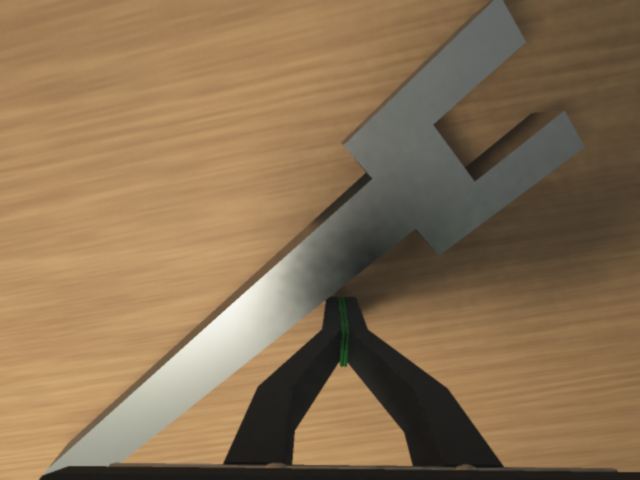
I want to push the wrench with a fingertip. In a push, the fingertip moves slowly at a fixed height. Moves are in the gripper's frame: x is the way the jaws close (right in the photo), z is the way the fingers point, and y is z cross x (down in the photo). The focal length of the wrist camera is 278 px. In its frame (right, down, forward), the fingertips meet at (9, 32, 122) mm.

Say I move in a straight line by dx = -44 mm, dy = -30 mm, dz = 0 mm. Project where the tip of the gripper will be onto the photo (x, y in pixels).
(232, 248)

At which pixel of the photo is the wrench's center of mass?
(252, 316)

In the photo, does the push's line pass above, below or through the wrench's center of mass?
Above it

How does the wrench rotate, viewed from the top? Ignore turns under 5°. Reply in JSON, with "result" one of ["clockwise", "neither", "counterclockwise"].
{"result": "counterclockwise"}
